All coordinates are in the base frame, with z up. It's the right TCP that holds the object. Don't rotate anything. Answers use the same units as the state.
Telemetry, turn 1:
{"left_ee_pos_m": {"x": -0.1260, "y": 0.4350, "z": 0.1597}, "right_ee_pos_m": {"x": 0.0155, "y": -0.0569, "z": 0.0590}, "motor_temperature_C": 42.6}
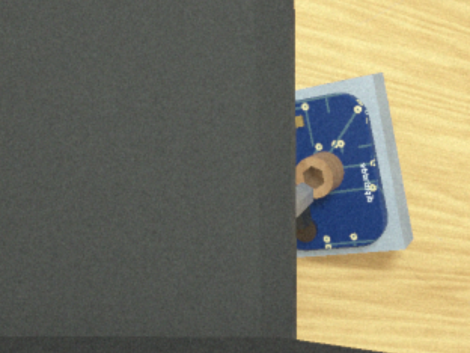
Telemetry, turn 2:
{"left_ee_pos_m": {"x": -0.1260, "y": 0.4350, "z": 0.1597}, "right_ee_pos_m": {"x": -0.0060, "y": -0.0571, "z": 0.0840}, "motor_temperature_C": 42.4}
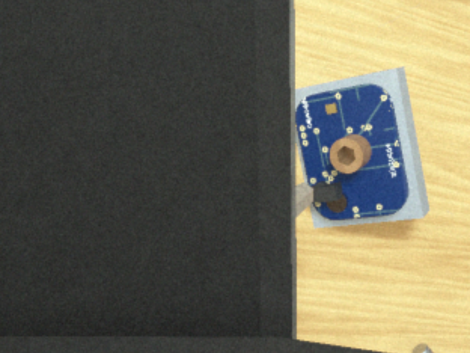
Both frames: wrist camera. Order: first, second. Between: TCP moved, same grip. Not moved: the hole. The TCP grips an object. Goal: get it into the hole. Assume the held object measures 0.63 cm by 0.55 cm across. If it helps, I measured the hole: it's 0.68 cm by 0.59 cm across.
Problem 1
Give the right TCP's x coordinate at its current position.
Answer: -0.0060 m
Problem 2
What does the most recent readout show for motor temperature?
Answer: 42.4 C
